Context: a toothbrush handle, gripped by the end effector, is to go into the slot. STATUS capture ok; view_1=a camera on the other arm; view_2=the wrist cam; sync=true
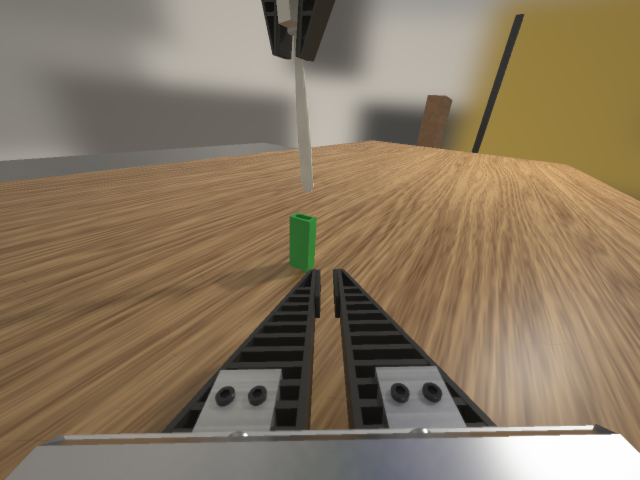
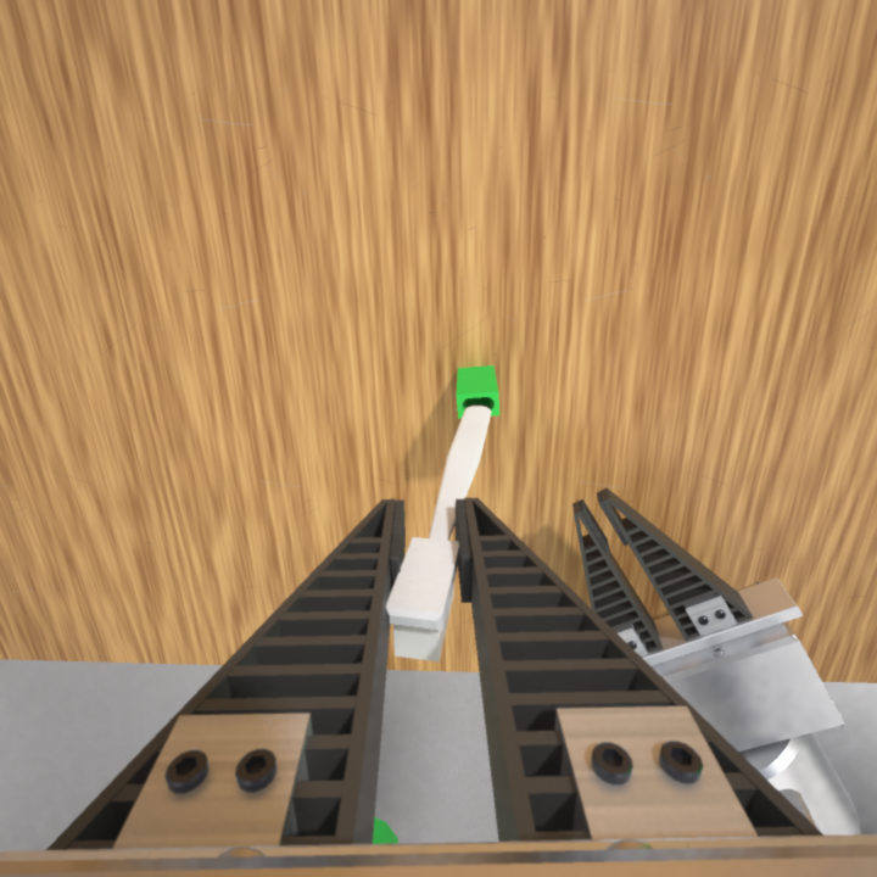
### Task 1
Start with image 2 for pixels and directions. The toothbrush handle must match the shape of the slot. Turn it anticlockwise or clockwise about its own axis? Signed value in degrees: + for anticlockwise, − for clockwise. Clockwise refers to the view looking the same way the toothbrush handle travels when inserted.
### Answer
+5
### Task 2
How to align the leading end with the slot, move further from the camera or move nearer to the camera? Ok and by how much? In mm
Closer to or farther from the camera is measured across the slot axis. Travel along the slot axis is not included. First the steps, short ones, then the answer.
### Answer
Image 2: leading end at [478, 408], slot at [478, 405]
Image 1: leading end at [307, 191], slot at [303, 216]
Let g be the gap along the axis, d the offset away from image 2's camera, and s the offset to the right in image 2
s ≈ 0.2 mm
In image 2 it looks 1.4 mm out along the axis: 0.32 g + 0.95 d = 1.4
In image 1 it looks 19.6 mm out along the axis: 0.93 g - 0.32 d - 0.2 s = 19.6
Solving: g = 19.4 mm, d = -5.1 mm
Answer: 5.1 mm further
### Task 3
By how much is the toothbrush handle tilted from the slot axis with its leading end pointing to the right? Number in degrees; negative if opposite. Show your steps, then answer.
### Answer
Leading end at [478, 408]
50 mm back along its center line: [462, 461]
If it were straight, that would be at [482, 460]
The difference has a component of 19.5 px to the left
At about 3.23 px/mm, that's 19.5 / 3.23 = 6.0 mm
Its tail end leans asin(6.0 / 50) = 7° that way, so its leading end points to the right
Answer: +7
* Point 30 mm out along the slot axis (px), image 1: [304, 178]
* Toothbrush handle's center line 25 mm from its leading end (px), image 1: [305, 157]
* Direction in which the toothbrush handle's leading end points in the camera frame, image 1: [0.04, 0.91, 0.41]
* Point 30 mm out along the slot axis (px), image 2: [479, 429]
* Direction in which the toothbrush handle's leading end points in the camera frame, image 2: [0.18, -0.38, 0.91]
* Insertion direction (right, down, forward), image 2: [0.07, -0.38, 0.92]
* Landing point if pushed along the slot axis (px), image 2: [478, 394]
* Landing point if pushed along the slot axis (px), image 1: [306, 215]
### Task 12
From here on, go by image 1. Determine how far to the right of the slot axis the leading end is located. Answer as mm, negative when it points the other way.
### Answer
+2.8
